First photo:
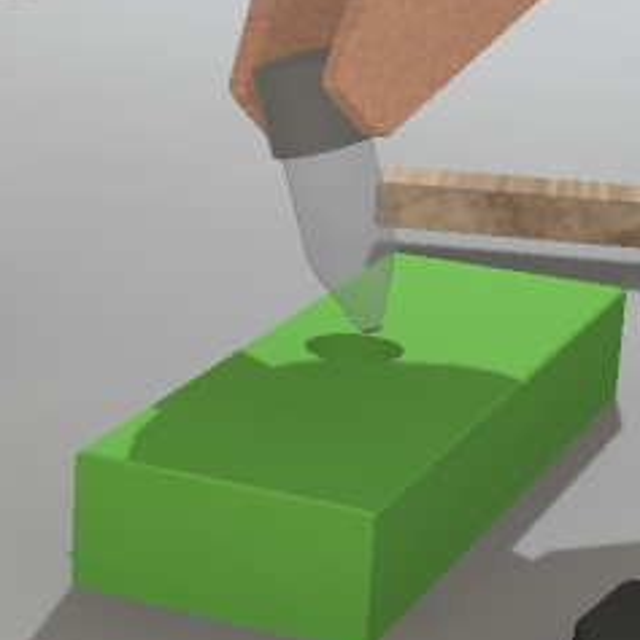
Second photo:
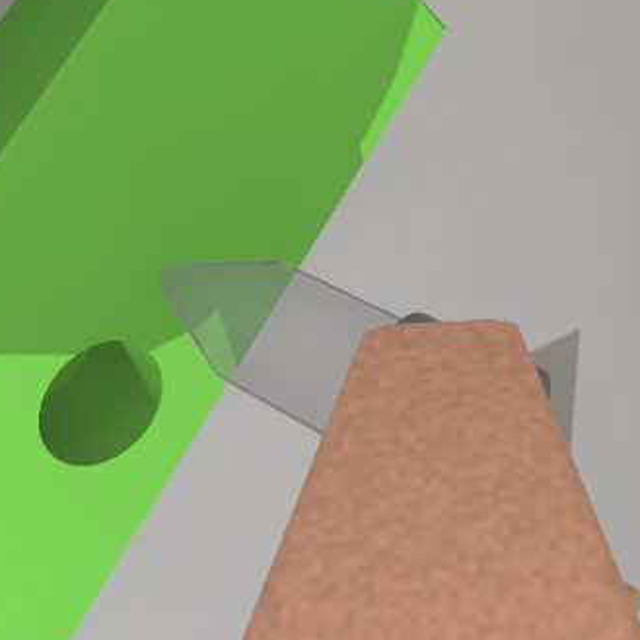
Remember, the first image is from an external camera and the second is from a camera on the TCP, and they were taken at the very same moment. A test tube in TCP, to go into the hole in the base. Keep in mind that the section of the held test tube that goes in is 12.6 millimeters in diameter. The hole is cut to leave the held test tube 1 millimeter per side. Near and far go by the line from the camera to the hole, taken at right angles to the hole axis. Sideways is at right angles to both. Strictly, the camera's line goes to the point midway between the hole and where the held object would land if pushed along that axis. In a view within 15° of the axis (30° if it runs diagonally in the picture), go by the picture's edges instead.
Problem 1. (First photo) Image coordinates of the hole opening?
(354, 348)

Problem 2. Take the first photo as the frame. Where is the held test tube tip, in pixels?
(371, 330)

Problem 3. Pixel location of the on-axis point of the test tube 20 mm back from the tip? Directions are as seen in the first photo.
(337, 193)

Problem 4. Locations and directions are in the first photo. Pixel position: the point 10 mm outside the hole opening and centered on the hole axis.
(358, 283)

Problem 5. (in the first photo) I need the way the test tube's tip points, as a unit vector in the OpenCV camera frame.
[0.25, 0.95, 0.19]

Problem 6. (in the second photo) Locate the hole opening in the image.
(103, 403)

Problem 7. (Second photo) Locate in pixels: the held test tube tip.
(169, 276)

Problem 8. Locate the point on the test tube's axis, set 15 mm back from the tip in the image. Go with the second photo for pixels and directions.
(284, 336)

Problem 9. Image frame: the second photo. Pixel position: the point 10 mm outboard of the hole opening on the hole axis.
(149, 442)

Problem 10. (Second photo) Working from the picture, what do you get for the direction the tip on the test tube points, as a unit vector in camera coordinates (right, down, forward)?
[-0.83, -0.33, 0.45]

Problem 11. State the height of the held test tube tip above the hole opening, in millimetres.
8.1

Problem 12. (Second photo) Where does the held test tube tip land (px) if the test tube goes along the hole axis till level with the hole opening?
(130, 252)

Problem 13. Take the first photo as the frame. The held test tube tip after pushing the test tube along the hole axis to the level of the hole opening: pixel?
(367, 385)

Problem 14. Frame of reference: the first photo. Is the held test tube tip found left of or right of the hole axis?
Right

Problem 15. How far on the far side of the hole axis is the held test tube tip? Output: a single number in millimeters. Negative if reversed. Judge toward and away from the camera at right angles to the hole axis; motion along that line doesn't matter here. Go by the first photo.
-17.0

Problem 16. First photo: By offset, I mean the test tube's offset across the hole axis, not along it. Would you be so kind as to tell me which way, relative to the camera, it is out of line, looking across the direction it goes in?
Toward the camera

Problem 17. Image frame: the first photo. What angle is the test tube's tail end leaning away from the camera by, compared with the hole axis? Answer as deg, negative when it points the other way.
+3

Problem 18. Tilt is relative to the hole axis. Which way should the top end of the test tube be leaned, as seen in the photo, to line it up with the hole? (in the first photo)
Right

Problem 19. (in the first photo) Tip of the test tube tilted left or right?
Right
